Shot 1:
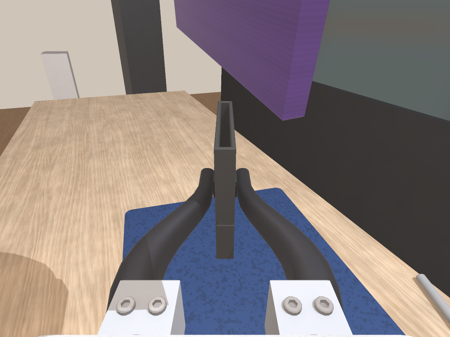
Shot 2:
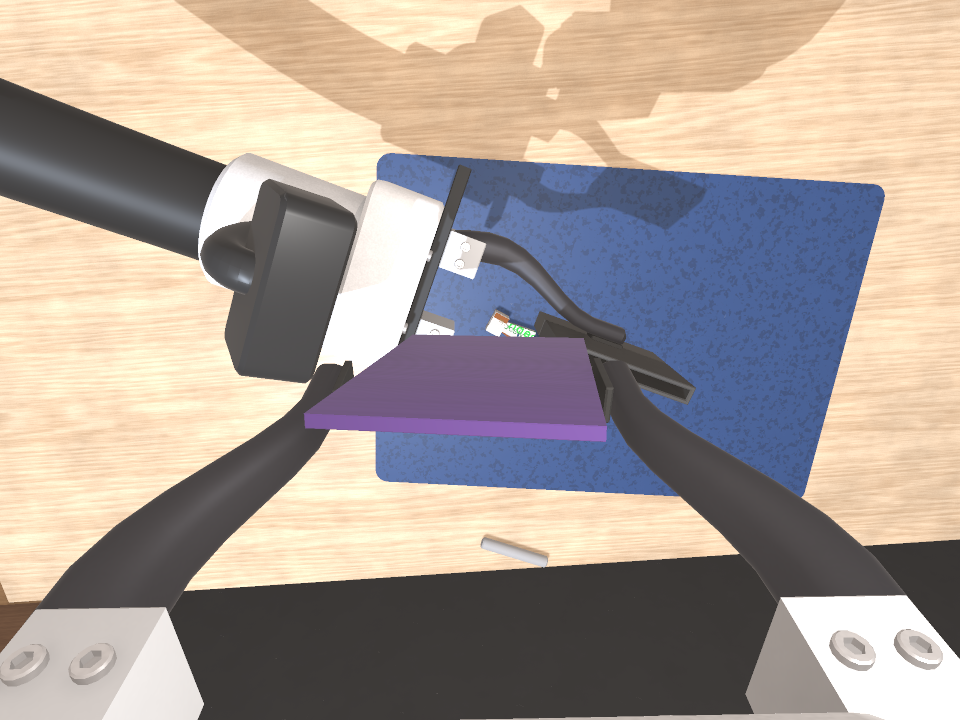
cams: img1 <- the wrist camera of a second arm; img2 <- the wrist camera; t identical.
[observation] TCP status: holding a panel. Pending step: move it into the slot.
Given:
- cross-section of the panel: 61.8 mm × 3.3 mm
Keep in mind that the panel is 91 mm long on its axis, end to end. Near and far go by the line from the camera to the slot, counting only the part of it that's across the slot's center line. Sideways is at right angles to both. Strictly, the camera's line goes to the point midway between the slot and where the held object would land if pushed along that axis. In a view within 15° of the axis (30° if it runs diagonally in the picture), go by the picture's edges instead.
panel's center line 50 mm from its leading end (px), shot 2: (477, 375)
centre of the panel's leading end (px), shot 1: (215, 54)
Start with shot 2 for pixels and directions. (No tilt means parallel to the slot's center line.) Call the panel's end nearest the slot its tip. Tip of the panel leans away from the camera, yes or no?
Yes
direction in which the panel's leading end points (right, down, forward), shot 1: [-0.01, 0.78, 0.63]
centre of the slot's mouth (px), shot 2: (623, 372)
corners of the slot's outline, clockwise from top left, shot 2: (559, 343), (690, 390), (686, 399), (555, 353)
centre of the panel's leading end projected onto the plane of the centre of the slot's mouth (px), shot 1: (217, 191)
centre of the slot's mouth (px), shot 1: (225, 119)
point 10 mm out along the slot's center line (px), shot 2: (630, 379)
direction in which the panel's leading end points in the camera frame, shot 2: [0.13, -0.23, 0.96]
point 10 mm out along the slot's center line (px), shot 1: (225, 99)
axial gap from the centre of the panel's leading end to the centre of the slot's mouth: 3.6 cm
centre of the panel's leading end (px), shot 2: (496, 340)
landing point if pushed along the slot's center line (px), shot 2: (492, 320)
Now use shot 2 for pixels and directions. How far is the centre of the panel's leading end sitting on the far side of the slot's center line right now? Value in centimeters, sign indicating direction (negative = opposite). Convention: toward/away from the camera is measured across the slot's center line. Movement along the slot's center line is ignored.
-5.1
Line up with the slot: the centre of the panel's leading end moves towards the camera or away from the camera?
away
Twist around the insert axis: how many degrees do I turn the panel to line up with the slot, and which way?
21°, clockwise
